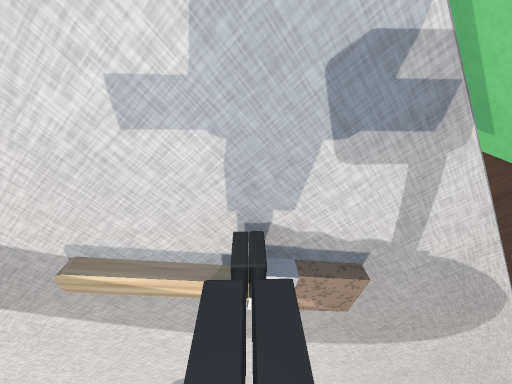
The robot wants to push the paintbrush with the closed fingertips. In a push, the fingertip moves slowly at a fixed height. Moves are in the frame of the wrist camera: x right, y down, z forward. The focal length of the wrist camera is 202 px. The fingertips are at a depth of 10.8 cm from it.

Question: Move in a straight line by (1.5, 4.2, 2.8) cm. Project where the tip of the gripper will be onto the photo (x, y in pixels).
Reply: (272, 298)

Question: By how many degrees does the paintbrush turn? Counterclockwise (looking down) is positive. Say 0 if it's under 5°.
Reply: -23

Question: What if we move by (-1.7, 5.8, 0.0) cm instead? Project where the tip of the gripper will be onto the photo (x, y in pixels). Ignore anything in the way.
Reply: (216, 356)

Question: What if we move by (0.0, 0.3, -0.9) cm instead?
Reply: (248, 258)
